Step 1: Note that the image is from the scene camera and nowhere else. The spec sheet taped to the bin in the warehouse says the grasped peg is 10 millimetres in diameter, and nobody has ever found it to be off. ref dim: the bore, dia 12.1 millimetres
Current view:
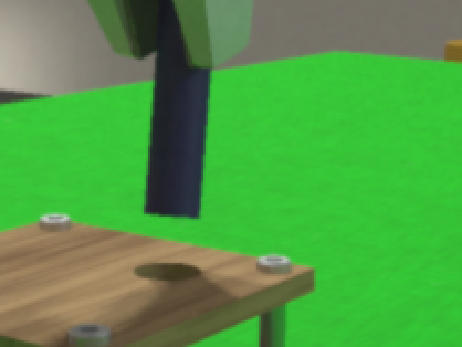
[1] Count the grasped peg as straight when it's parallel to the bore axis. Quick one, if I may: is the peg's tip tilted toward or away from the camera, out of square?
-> Toward
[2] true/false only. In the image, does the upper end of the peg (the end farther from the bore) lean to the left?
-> false
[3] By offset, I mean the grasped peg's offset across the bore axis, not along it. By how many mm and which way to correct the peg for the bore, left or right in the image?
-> 0.7 mm left
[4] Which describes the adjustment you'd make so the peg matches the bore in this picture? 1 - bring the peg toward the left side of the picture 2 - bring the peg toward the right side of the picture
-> 1
